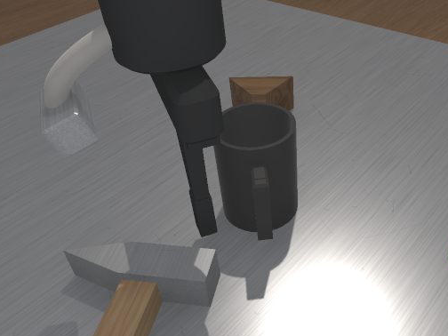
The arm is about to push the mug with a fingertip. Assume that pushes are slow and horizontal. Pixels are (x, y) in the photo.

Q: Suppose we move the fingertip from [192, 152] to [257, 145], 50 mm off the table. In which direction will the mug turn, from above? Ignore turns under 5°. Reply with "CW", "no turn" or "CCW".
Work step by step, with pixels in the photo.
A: In the photo, it goes mostly right.
The center of mass is at [258, 177]. Projected to the push's height, it's at [257, 166].
The push's line passes above the center of mass.
Pushing right, above the center of mass, turns it clockwise.
Answer: CW
